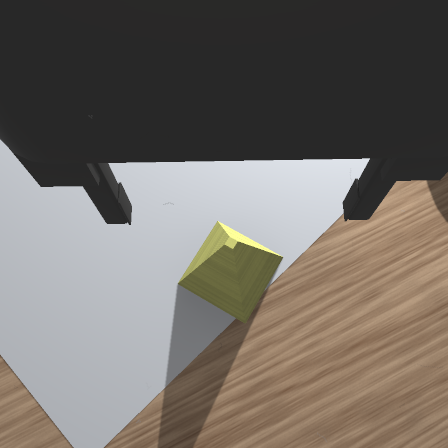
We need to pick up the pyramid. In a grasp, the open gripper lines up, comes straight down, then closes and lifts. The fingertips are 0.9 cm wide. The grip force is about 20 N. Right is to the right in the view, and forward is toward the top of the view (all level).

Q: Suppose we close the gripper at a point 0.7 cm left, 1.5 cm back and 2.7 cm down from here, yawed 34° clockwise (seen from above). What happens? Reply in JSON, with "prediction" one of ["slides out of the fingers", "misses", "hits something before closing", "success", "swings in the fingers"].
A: {"prediction": "success"}
